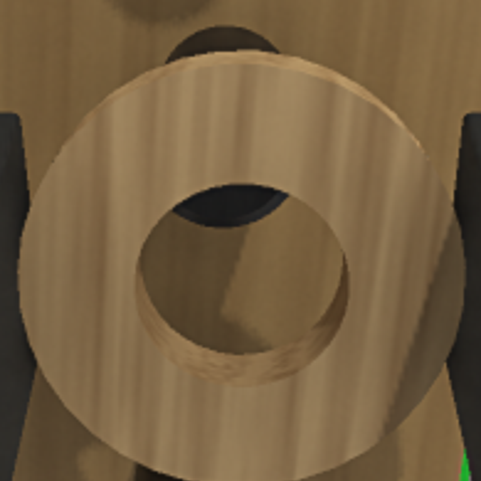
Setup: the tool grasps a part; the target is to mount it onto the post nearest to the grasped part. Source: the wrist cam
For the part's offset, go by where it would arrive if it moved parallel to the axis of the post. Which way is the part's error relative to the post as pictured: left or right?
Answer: Right

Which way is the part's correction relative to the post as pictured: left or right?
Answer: Left

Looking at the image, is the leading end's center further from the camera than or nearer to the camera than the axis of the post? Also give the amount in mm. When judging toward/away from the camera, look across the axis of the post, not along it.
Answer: further, 10 mm

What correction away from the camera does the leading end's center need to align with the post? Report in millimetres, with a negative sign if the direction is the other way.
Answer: -10

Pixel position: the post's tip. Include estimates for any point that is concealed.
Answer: (222, 152)

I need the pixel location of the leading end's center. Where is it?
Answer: (241, 261)

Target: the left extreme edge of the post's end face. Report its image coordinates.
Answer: (152, 150)

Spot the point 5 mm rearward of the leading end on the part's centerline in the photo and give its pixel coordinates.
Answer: (241, 279)

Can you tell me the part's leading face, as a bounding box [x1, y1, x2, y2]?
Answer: [33, 50, 450, 449]

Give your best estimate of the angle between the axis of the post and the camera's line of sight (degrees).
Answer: 13.2°

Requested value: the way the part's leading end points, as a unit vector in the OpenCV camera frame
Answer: [0.00, -0.34, 0.94]

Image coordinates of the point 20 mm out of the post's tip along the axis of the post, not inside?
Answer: (218, 216)

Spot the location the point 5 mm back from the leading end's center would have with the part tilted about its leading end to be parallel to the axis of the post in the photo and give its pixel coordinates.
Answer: (241, 279)

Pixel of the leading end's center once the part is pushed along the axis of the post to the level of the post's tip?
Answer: (241, 260)
